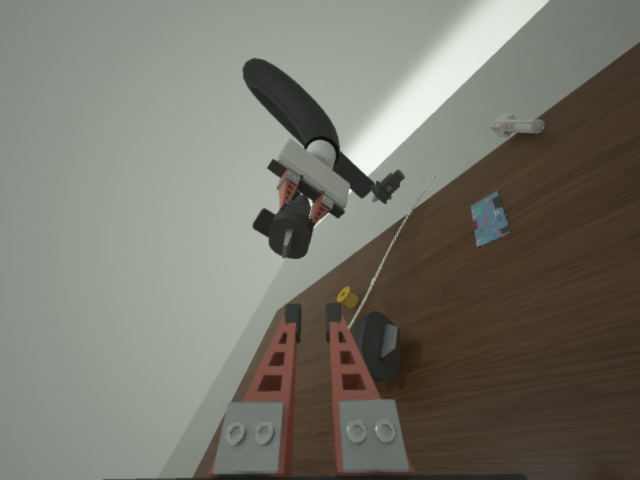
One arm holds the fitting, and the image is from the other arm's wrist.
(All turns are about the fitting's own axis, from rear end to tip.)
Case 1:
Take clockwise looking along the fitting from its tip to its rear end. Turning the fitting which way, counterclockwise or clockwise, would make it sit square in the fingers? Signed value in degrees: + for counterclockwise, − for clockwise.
-25
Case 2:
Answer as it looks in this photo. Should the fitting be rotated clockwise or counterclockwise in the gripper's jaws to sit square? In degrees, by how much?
clockwise, 25°
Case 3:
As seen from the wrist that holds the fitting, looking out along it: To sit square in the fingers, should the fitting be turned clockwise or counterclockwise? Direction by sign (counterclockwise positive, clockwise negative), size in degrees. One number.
+25
